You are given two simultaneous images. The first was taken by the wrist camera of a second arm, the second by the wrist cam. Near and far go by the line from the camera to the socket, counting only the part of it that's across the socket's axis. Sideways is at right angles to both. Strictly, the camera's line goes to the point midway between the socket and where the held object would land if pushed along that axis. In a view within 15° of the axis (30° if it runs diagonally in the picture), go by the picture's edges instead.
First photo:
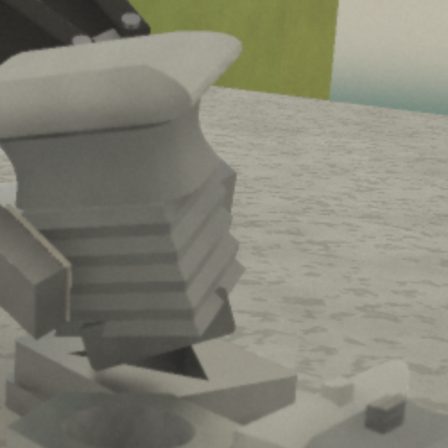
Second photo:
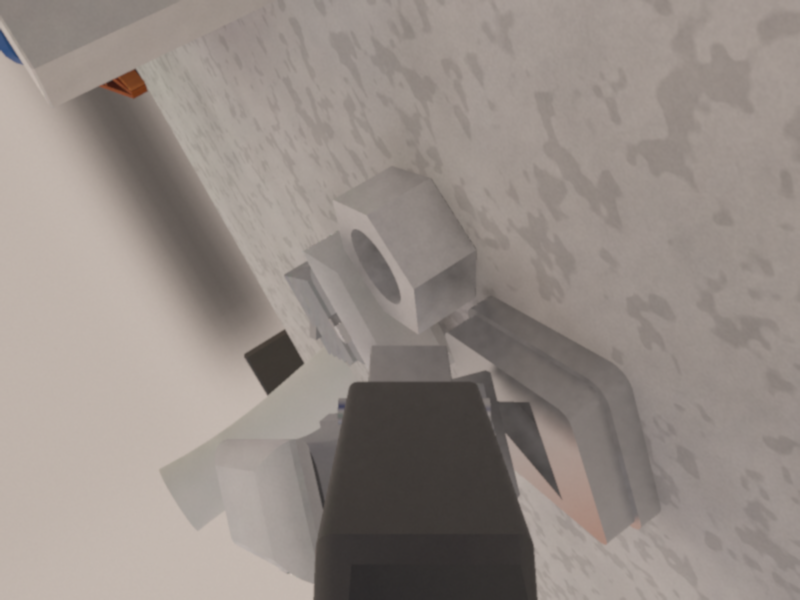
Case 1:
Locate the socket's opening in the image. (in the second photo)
(521, 434)
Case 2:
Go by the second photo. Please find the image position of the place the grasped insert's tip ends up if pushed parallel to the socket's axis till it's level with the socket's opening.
(507, 418)
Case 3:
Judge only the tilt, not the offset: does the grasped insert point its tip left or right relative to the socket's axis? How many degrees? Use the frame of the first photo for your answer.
18° right
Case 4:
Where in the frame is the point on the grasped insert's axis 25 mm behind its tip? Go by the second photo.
(401, 459)
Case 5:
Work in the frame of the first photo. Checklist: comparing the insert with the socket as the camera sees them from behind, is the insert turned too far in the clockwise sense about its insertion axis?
No
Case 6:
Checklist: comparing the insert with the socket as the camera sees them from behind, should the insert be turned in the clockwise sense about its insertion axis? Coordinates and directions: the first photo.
Yes
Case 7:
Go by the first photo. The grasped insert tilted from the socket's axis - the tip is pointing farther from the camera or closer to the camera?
Farther
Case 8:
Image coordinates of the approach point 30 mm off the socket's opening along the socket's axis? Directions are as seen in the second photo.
(428, 502)
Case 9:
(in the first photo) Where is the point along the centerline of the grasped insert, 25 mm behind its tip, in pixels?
(131, 235)
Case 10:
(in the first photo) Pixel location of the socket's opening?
(153, 355)
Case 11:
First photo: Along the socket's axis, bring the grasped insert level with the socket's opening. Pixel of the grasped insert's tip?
(158, 363)
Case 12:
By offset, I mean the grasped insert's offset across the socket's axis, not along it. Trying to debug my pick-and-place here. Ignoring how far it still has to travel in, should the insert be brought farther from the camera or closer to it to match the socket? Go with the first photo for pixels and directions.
Farther
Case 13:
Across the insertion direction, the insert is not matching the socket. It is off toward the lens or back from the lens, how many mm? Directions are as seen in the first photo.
Toward the lens, 5.7 mm.
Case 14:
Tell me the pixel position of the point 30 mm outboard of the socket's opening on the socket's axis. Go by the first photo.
(162, 227)
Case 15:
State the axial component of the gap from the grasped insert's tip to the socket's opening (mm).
7.0
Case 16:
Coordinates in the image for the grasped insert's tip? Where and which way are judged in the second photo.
(486, 433)
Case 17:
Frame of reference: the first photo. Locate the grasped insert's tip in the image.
(160, 333)
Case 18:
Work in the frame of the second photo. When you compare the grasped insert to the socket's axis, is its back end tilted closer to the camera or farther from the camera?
Closer
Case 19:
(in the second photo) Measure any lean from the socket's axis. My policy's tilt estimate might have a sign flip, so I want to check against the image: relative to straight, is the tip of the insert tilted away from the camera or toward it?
The tip is tilted away from the camera.
